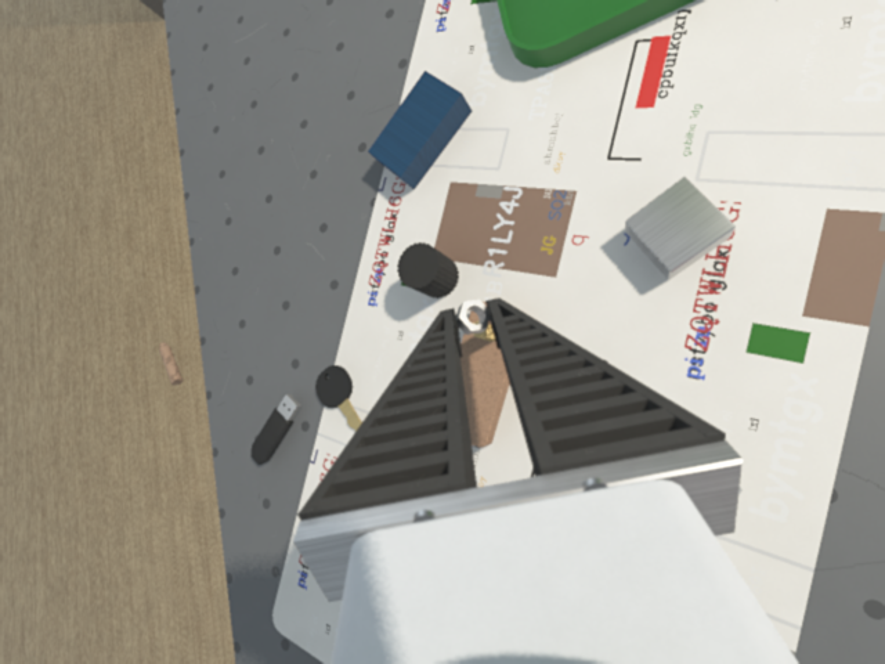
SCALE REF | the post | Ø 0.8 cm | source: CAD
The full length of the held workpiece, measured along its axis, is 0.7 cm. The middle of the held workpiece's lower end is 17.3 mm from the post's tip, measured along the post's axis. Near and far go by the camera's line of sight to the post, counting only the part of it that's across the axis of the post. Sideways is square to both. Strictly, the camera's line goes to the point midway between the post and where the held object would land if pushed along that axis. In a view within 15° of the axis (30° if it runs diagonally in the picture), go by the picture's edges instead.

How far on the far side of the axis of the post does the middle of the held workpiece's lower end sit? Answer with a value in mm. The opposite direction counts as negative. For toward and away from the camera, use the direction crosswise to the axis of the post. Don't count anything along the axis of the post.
-1
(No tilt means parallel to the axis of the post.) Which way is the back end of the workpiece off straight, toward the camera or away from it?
Toward the camera, by 35.8°.
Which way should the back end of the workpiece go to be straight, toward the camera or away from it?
Away from the camera, by 35.8°.
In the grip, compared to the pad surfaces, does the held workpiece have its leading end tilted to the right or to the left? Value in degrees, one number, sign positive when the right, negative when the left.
-25.1
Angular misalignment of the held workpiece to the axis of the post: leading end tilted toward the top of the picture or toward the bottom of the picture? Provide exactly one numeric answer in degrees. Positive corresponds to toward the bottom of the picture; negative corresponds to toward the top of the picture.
24.1
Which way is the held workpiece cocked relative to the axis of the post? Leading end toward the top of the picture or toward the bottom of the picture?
Down
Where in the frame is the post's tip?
(478, 329)
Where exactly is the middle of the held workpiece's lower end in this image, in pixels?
(469, 319)
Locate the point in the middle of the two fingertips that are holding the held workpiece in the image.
(471, 313)
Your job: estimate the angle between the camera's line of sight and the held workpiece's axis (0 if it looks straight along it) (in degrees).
27.8
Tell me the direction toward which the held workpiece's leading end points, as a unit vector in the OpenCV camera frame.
[-0.29, 0.28, 0.91]
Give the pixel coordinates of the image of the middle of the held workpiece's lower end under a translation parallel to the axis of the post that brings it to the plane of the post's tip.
(482, 325)
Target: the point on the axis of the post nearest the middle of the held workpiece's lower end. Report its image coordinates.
(465, 324)
